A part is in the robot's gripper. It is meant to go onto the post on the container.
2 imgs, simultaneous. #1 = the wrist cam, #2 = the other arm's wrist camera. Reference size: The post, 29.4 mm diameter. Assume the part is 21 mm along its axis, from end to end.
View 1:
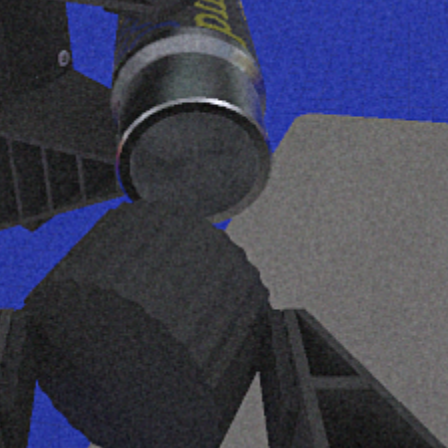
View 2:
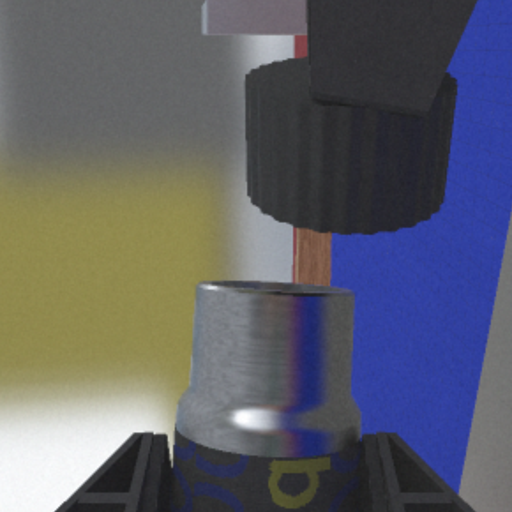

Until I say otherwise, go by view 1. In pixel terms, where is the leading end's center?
[176, 288]
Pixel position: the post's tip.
[194, 167]
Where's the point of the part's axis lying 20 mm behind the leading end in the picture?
[114, 376]
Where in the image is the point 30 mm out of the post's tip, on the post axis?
[205, 290]
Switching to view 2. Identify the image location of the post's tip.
[275, 286]
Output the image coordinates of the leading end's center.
[343, 189]
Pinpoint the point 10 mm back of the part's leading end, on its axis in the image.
[346, 136]
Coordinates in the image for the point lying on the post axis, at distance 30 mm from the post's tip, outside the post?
[283, 126]
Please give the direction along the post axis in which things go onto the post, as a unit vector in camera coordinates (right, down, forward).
[-0.05, 0.99, -0.09]
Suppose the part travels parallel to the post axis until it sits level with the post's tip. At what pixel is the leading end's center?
[339, 291]
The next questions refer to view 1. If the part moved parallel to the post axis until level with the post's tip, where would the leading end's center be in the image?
[173, 216]
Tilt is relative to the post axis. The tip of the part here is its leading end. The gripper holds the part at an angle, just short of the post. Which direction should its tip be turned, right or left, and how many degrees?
Left, 29 degrees
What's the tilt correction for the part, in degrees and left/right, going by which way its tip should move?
29° left
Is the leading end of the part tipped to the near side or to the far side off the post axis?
Far side
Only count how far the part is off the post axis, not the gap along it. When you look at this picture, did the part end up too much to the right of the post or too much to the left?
left
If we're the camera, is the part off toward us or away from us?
away from us
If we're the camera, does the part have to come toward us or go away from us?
toward us
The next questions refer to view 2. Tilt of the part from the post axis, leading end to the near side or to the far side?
Far side
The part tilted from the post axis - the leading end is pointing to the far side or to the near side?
Far side
